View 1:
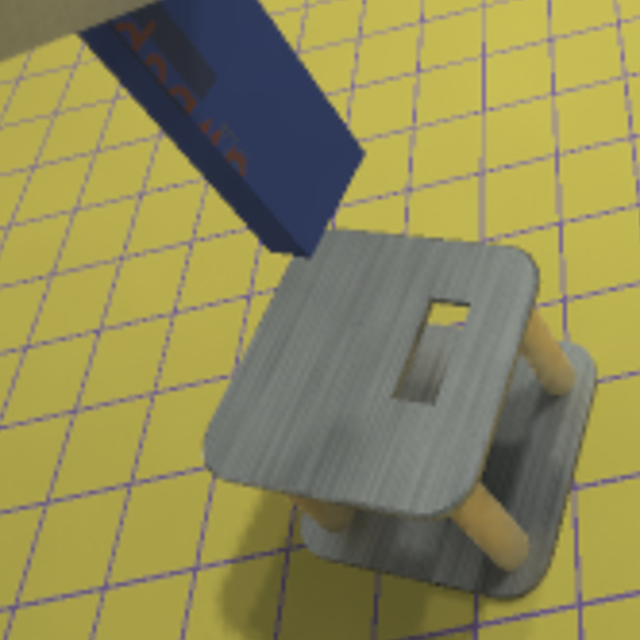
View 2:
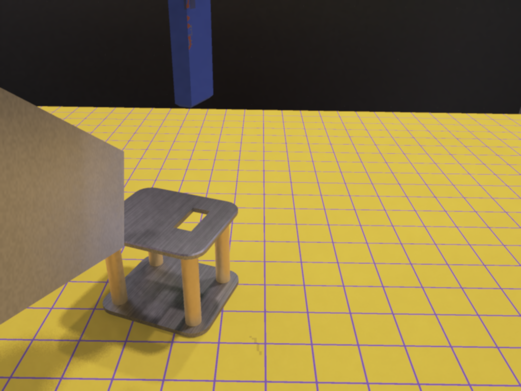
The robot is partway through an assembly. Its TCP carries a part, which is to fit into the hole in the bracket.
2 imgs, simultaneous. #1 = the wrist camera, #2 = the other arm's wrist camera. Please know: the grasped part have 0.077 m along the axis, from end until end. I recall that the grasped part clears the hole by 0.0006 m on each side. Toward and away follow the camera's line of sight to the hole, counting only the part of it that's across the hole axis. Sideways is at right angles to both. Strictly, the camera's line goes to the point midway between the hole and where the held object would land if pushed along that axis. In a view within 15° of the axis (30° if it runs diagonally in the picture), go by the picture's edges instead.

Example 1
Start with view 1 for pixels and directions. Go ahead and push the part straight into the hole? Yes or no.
No. Turn the part 2.1 degrees anticlockwise, as seen from its top. Shift the part 5.0 mm further from the camera. Then push it straight in.
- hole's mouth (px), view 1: [432, 349]
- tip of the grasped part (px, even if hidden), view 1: [323, 205]
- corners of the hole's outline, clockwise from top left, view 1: [430, 297], [471, 302], [434, 405], [391, 398]
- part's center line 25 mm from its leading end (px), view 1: [198, 47]
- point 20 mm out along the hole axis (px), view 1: [369, 268]
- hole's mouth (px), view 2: [192, 218]
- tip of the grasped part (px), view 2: [194, 102]
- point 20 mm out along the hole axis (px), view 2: [188, 159]
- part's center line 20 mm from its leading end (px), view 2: [191, 22]
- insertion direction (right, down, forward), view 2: [-0.02, 0.89, 0.45]
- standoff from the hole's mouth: 38.2 mm
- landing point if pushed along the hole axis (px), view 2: [200, 225]
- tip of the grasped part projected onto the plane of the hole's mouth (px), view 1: [455, 374]
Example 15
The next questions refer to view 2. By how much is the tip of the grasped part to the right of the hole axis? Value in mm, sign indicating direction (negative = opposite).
2.6
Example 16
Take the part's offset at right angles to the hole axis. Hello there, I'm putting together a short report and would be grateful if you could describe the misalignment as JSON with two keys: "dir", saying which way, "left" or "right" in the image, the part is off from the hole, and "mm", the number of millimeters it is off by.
{"dir": "right", "mm": 2.6}
